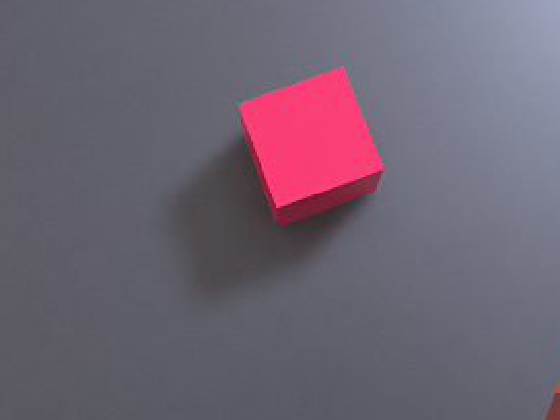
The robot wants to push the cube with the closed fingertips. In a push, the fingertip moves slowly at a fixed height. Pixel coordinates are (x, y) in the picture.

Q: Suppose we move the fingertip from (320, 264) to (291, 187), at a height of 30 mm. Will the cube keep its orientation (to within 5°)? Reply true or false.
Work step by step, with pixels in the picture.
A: In the picture, it goes mostly up.
The center of mass is at (309, 149). Projected to the push's height, it's at (310, 142).
The push's line passes left of the center of mass.
Pushing up, left of the center of mass, turns it clockwise.
Answer: false
